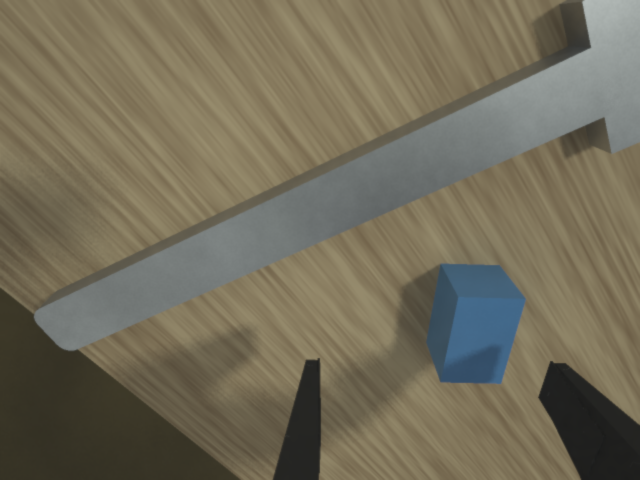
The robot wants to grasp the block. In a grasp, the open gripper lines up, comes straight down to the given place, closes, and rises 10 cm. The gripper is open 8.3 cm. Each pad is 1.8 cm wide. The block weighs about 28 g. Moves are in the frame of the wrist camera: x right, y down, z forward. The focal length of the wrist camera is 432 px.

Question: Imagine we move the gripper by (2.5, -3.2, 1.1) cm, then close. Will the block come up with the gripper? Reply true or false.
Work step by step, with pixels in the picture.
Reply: Open fingertips: (384, 287) and (593, 290)
Their height above the table: 2.4 cm
Way in: clear.
The fingers overlap it by 0.3 cm from their tips.
Width at the pads: 2.6 cm
Once gripped, the pads press on it head-on.
Weight: about 28 g
Center of mass: (470, 323), 1.9 cm horizontally from the middle of where it's gripped
The pads can hold that.
Answer: true

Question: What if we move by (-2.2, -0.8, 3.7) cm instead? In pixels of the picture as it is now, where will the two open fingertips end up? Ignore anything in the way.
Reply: (270, 332) and (452, 334)

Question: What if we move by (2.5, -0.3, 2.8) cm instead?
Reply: (376, 349) and (567, 352)

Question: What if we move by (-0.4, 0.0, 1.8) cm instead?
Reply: (309, 362) and (511, 365)
